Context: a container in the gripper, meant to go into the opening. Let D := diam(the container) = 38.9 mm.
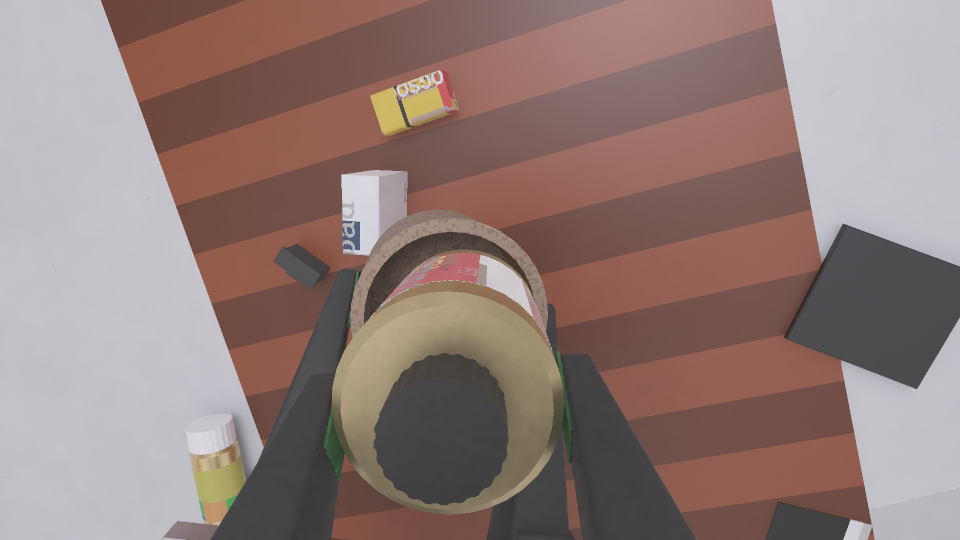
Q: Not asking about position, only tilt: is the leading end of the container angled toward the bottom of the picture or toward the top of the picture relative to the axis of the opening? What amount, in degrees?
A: 0°
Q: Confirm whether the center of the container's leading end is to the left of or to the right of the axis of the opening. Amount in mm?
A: Right, 3.3 mm
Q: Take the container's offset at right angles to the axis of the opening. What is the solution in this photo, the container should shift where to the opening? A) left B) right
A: A
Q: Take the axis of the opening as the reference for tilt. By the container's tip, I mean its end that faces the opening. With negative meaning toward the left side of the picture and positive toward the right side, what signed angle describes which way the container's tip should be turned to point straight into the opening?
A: -9°
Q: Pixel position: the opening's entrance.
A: x=451, y=317
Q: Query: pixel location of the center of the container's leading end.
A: x=464, y=320
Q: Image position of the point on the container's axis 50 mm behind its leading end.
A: x=452, y=382
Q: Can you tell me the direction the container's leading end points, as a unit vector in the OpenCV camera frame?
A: [0.00, -0.14, 0.99]
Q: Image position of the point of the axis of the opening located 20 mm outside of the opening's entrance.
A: x=458, y=335
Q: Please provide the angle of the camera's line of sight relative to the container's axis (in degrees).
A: 14°
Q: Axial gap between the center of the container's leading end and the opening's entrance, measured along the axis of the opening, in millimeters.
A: Hard to tell when looking along the axis: about 0 to 13 mm. A side view would settle it.
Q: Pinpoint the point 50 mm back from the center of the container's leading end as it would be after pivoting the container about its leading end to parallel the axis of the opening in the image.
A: x=492, y=379
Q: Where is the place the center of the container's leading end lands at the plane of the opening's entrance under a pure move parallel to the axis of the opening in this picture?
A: x=463, y=317
